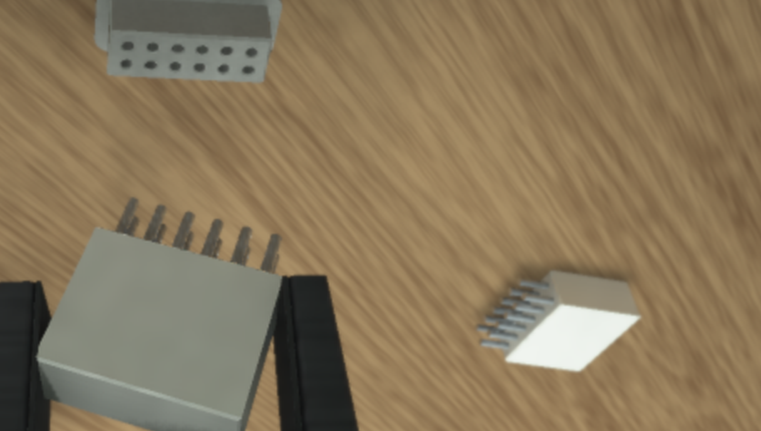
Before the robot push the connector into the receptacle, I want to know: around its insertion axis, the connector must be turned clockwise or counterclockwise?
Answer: Clockwise
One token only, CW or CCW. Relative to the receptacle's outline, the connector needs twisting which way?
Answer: CW
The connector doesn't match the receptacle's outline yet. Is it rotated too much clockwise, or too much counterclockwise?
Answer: It's rotated too much counterclockwise.
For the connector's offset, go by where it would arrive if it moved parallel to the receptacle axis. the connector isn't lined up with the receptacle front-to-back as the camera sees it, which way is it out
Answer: forward, toward the camera
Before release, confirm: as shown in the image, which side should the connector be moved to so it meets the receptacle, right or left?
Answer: Left
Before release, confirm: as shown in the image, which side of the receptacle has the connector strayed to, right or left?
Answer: Right
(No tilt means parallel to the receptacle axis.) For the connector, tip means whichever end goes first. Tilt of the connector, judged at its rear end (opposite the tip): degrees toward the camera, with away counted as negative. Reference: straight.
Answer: 3°
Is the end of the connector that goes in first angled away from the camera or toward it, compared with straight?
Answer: away
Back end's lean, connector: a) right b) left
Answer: b
